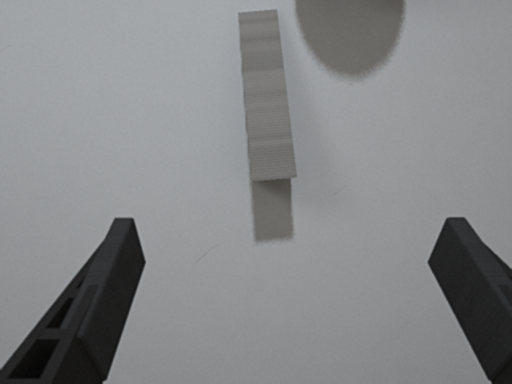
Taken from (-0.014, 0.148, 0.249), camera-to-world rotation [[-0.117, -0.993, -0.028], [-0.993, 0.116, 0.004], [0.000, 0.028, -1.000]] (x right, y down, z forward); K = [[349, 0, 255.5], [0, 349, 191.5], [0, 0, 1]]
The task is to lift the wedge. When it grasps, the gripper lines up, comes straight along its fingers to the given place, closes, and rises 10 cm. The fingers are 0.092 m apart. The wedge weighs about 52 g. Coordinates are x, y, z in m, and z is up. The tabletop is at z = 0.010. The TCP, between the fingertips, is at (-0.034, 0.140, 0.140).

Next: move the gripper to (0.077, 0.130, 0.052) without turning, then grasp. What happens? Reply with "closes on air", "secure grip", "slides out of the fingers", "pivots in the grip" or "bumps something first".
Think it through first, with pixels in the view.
Open fingertips: (186, 14) and (352, 14)
Their height above the table: 0.042 m
Way in: clear.
Between the pads: nothing. They close 0.032 m to the side of it.
Answer: closes on air
